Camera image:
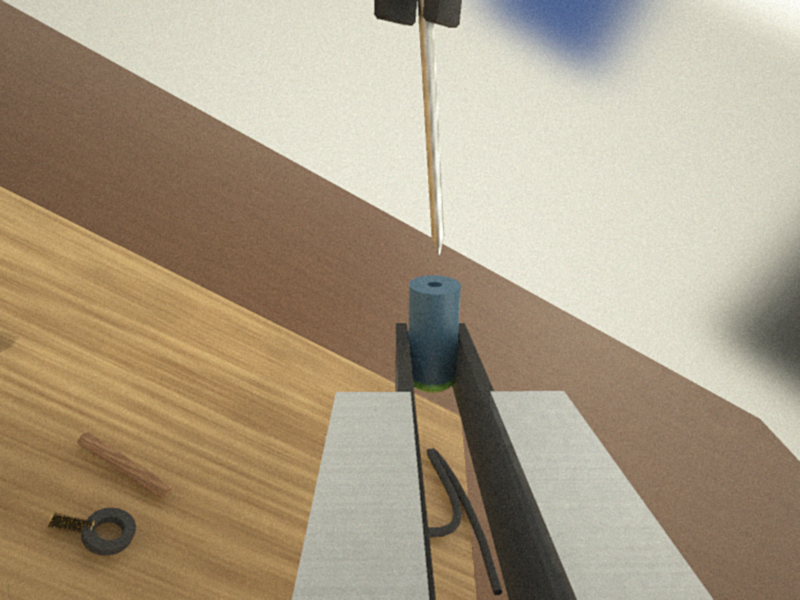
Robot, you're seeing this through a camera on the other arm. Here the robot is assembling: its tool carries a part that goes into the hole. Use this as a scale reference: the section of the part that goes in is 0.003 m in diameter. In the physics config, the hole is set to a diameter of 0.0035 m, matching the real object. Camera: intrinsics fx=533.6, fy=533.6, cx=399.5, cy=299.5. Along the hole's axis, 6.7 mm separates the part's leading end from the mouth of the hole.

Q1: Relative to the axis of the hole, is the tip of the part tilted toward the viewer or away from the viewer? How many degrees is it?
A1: toward, 1°

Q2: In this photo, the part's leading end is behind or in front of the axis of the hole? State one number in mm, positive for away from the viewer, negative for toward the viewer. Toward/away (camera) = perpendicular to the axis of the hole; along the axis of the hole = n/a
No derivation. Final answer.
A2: 2
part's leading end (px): (438, 254)
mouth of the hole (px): (434, 284)
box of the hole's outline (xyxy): [427, 281, 442, 287]
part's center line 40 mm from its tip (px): (428, 68)
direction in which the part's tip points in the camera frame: [0.08, 0.93, 0.37]
